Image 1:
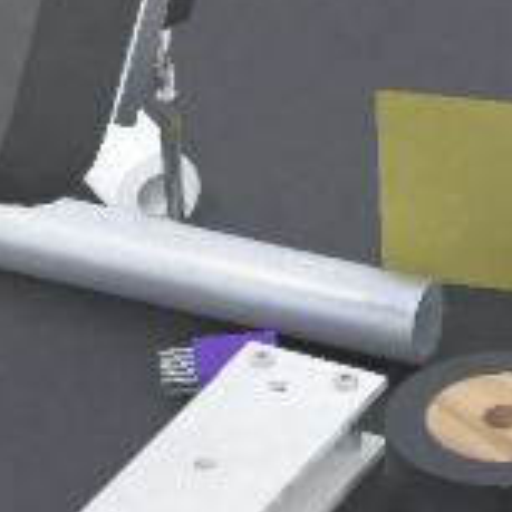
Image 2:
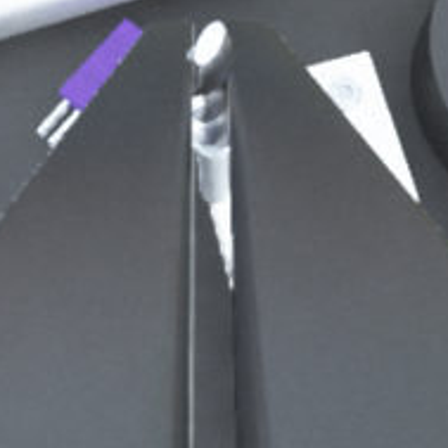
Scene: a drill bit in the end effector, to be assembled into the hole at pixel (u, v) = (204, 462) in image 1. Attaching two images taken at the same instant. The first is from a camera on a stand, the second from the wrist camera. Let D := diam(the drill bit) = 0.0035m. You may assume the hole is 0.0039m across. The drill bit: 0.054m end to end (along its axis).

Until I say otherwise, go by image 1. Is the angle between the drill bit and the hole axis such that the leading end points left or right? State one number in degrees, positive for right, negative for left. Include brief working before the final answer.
Leading end at (176, 218)
30 mm back along its center line: (162, 63)
If it were straight, that would be at (164, 63)
The difference has a component of 1.1 px left
At about 5.87 px/mm, that's 1.1 / 5.87 = 0.2 mm
Its rear end leans asin(0.2 / 30) = 0° that way
Answer: 0
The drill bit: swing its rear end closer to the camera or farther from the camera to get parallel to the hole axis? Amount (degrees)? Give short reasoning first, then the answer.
Leading end at (176, 218)
30 mm back along its center line: (162, 63)
If it were straight, that would be at (164, 63)
The difference has a component of 0.5 px farther from the camera
At about 2.83 px/mm, that's 0.5 / 2.83 = 0.2 mm
Its rear end leans asin(0.2 / 30) = 0° that way
Answer: 0 deg
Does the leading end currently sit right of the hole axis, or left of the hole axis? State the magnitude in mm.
Left, 1.5 mm
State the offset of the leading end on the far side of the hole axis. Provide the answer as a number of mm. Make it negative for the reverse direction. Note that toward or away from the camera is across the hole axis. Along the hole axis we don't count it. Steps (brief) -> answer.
Leading end at (176, 218), hole at (204, 462)
Gap along the axis ≈ 36.8 mm
Pushed straight in, it lands at (191, 395)
Its miss has a component of 68.0 px farther from the camera
Scale that way ≈ 3.09 px/mm
Offset = 68.0 / 3.09 = 22.0 mm
Answer: +22.0
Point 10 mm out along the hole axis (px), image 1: (201, 415)
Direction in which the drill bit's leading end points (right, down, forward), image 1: [0.02, 0.74, 0.67]
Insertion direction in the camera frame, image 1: [0.02, 0.74, 0.67]
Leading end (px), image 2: (215, 189)
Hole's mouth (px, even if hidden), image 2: (341, 343)
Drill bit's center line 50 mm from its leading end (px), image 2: (210, 60)
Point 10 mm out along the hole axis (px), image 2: (349, 337)
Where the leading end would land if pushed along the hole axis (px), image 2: (215, 239)
